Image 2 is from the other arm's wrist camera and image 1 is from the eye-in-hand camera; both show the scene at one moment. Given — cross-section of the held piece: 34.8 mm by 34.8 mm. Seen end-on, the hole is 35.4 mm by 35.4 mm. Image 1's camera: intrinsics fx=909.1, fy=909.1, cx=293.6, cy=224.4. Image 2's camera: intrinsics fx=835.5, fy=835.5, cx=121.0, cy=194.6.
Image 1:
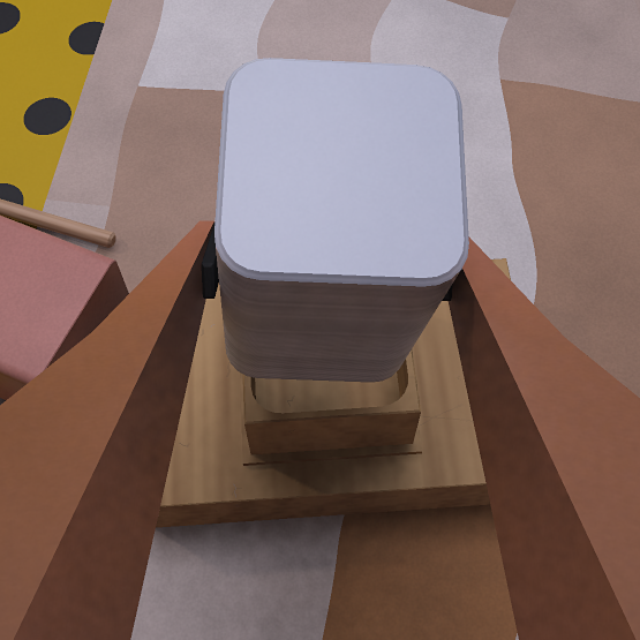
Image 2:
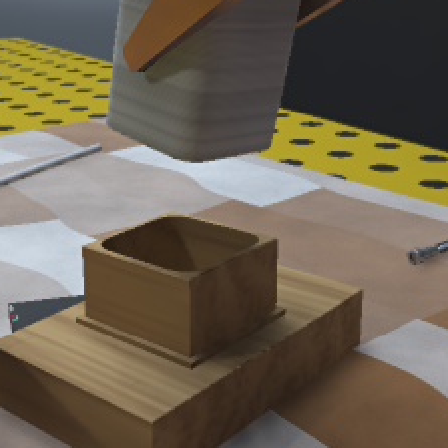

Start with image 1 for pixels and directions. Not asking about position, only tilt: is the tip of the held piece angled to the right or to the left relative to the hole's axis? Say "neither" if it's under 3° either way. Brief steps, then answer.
Tip at [315, 294]
50 mm back along its center line: [338, 188]
If it were straight, that would be at [313, 142]
The difference has a component of 24.1 px to the right
At about 6.67 px/mm, that's 24.1 / 6.67 = 3.6 mm
Its tail end leans asin(3.6 / 50) = 4° that way, so its tip points to the left
=> left
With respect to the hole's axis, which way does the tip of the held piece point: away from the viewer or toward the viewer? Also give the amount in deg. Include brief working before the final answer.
Tip at [315, 294]
50 mm back along its center line: [338, 188]
If it were straight, that would be at [313, 142]
The difference has a component of 42.8 px toward the viewer
At about 5.42 px/mm, that's 42.8 / 5.42 = 7.9 mm
Its tail end leans asin(7.9 / 50) = 9° that way, so its tip points away from the viewer
=> away, 9°
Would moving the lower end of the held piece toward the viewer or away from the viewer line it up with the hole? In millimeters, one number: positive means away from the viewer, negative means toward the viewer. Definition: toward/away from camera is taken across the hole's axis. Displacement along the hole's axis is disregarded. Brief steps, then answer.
Image 1: tip at [315, 294], hole at [325, 336]
Image 2: tip at [187, 137], hole at [179, 241]
Let g be the gap along the axis, d the offset away from image 1's camera, and s the offset to the right in image 1
s ≈ -2.1 mm
In image 1 it looks 8.2 mm out along the axis: 0.42 g + 0.91 d + 0.01 s = 8.2
In image 2 it looks 27.3 mm out along the axis: 0.94 g + 0.24 d + 0.25 s = 27.3
Solving: g = 30.9 mm, d = -5.2 mm
=> 5.2
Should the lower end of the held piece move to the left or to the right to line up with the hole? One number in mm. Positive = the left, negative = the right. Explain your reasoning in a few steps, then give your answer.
Tip at [315, 294], hole at [325, 336]
Gap along the axis ≈ 31.1 mm
Pushed straight in, it lands at [316, 358]
Its miss has a component of 9.0 px to the left
Scale that way ≈ 4.36 px/mm
Offset = 9.0 / 4.36 = 2.1 mm
=> -2.1
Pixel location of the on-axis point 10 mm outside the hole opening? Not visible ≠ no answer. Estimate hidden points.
[325, 317]
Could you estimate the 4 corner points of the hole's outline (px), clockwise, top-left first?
[246, 274], [393, 264], [412, 404], [251, 415]
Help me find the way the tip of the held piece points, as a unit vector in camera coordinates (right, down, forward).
[-0.04, 0.39, 0.92]
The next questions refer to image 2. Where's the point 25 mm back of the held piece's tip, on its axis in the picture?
[202, 43]
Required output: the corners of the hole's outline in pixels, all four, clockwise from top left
[90, 244], [172, 213], [268, 237], [188, 275]
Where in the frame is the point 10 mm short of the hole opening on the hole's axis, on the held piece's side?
[179, 207]
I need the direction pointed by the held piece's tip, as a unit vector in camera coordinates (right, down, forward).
[-0.13, 0.93, 0.36]
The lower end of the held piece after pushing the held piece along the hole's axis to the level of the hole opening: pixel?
[188, 247]
